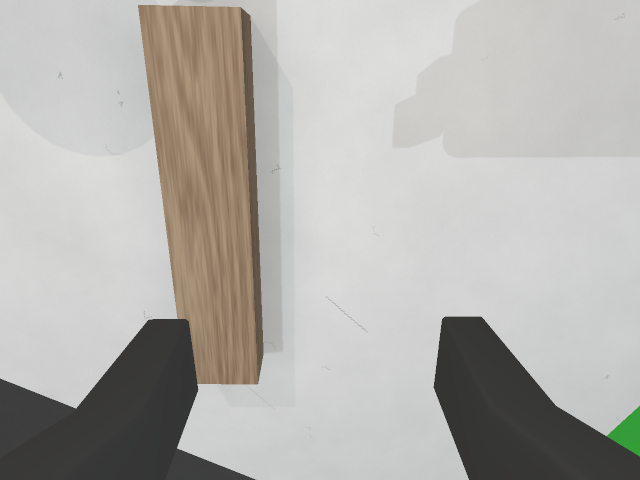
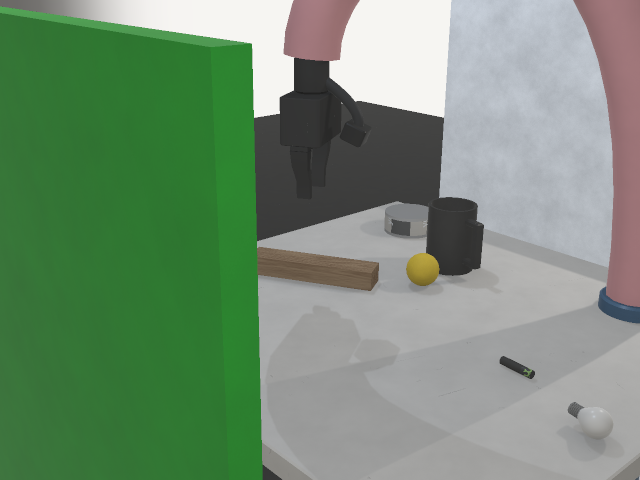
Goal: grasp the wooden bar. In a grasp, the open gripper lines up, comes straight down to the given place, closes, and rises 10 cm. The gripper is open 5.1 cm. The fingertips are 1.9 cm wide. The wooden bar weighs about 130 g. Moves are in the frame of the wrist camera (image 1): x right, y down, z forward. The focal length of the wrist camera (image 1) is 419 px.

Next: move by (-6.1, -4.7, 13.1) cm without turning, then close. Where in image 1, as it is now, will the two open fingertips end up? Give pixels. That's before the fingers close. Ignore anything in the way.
(151, 197) and (249, 196)

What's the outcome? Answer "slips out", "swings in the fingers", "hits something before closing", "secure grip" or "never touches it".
hits something before closing
